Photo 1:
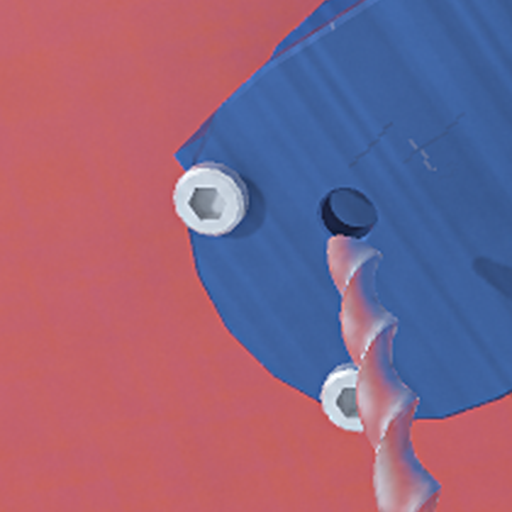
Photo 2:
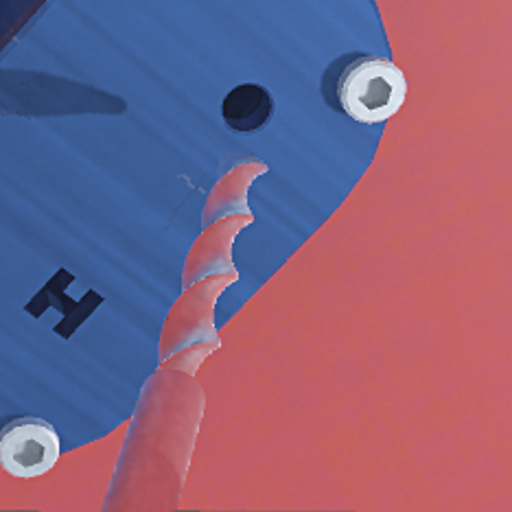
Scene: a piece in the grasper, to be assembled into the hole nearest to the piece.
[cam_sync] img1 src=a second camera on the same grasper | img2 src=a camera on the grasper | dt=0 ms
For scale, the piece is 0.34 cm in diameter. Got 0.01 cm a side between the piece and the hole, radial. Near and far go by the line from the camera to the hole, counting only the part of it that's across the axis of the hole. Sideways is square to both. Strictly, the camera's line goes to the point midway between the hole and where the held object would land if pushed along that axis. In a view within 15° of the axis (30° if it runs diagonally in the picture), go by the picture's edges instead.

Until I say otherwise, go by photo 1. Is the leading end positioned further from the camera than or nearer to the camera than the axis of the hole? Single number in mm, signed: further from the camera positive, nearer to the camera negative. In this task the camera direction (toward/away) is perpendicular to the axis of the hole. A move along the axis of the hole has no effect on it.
-1.7
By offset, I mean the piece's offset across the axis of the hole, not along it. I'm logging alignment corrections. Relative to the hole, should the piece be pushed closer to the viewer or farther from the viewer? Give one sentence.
It should be pushed farther from the viewer.
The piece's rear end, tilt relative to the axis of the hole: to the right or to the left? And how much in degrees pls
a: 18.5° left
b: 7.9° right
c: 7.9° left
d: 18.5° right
d
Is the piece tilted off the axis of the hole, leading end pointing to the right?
No
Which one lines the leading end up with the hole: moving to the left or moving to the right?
Left
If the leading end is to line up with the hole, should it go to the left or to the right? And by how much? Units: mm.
Left, 1.4 mm
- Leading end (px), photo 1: (352, 248)
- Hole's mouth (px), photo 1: (347, 216)
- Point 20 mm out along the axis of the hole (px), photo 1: (268, 342)
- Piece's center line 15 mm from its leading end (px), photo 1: (380, 369)
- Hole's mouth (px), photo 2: (247, 109)
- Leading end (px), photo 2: (243, 163)
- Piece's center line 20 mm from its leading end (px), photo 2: (205, 290)
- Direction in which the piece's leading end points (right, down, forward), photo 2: [0.18, -0.41, 0.89]
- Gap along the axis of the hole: 7.2 mm
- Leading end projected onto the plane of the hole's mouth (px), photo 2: (222, 125)
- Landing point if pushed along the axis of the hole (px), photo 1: (377, 208)
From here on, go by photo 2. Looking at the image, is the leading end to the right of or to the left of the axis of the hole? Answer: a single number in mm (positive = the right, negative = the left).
-2.2
